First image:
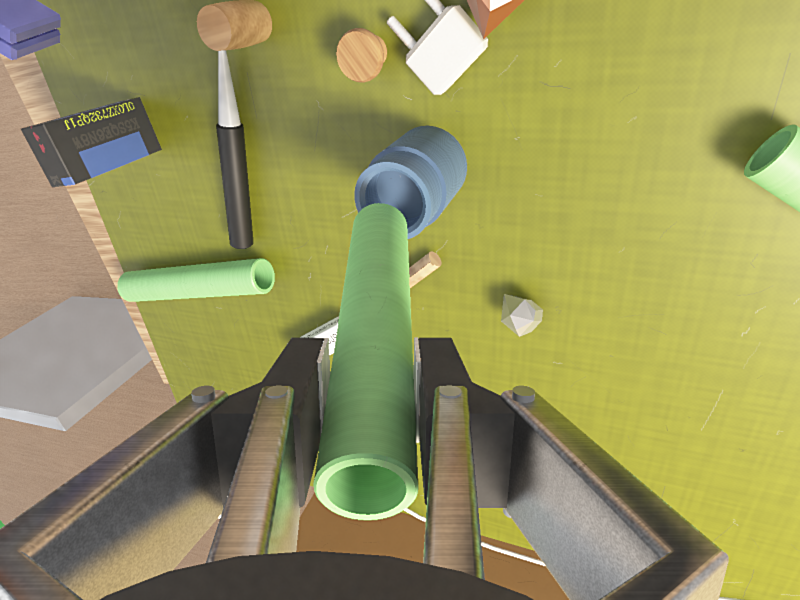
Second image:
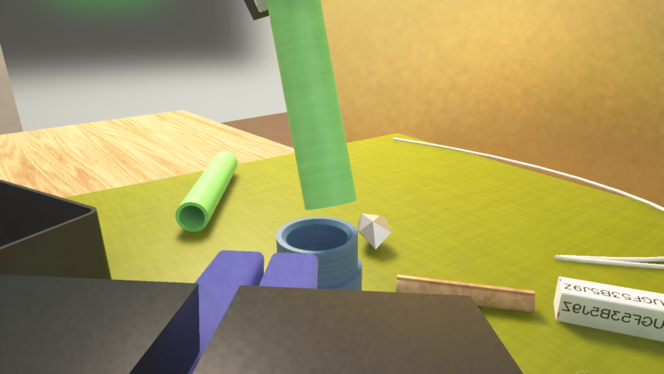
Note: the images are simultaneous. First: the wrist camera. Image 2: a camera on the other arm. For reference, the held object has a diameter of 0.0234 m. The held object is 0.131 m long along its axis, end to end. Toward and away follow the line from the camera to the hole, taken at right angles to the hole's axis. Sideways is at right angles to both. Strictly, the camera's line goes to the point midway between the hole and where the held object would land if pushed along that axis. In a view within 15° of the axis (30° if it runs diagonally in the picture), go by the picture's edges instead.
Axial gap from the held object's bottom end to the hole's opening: 12.5 mm
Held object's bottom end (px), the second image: (331, 204)
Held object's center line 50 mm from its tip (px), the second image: (310, 93)
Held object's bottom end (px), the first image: (380, 228)
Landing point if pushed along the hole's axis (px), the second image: (331, 230)
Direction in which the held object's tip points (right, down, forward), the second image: [0.18, 0.98, 0.03]
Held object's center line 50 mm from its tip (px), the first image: (376, 291)
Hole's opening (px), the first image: (391, 202)
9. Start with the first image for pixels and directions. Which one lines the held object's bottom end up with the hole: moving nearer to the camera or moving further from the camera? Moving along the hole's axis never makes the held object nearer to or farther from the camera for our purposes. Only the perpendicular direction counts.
Nearer
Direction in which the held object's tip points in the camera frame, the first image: [0.00, -0.56, 0.83]
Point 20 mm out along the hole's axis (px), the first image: (374, 220)
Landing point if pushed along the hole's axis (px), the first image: (390, 217)
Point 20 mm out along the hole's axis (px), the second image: (315, 191)
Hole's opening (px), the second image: (317, 233)
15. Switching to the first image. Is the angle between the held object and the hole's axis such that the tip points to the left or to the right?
Left
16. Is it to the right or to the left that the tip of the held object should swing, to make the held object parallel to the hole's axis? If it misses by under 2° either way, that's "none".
Right
